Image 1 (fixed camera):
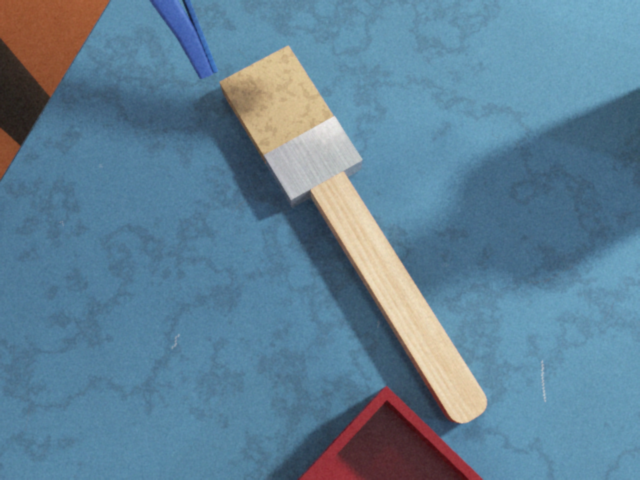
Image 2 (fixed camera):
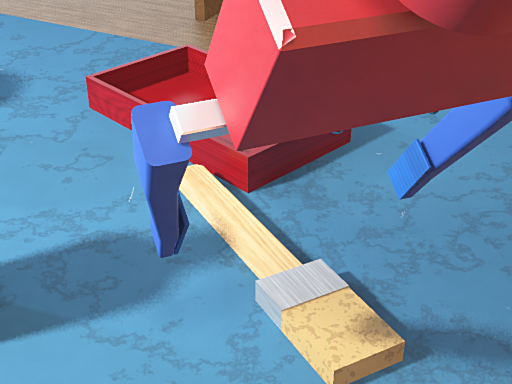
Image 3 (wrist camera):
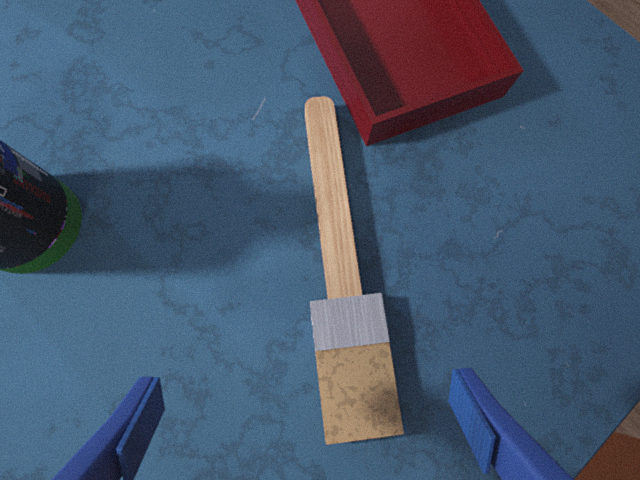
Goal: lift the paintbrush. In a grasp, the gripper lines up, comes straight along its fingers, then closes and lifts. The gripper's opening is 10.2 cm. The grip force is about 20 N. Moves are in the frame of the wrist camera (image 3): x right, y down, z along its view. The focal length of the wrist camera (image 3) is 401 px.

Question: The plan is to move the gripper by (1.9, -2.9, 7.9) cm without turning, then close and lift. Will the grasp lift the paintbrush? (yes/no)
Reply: yes
